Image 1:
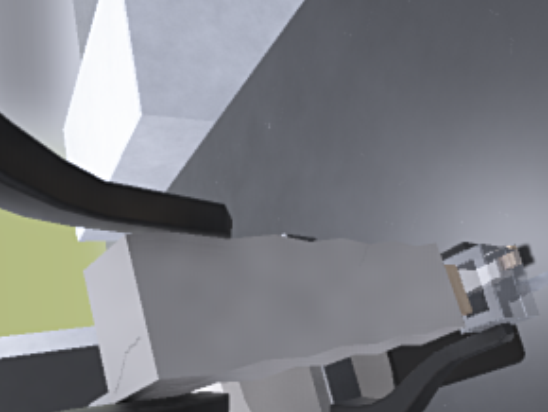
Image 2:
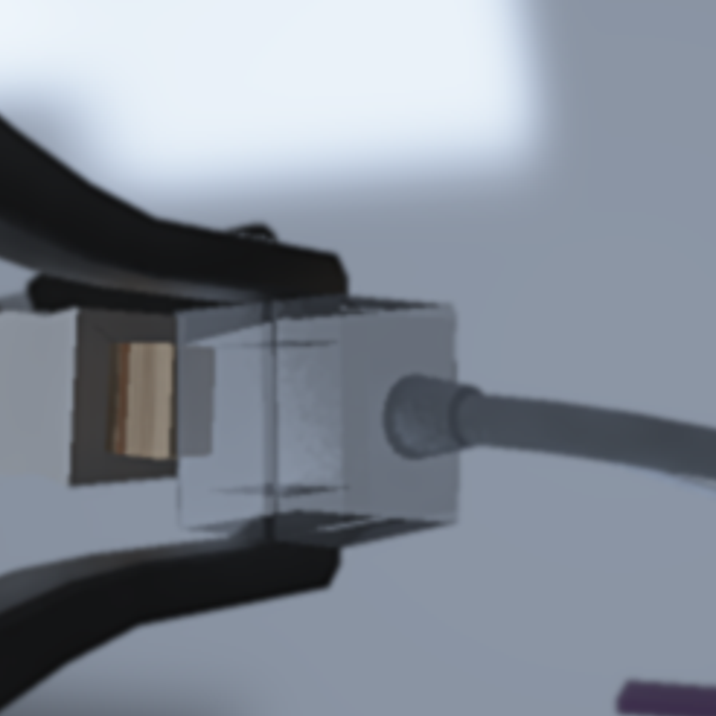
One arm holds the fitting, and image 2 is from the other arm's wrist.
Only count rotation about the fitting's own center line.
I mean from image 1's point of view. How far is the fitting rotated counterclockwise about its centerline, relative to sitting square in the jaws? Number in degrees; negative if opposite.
19.1

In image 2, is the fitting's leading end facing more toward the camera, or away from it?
toward

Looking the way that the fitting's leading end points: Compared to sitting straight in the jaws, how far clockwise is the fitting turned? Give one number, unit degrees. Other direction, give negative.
-19.1
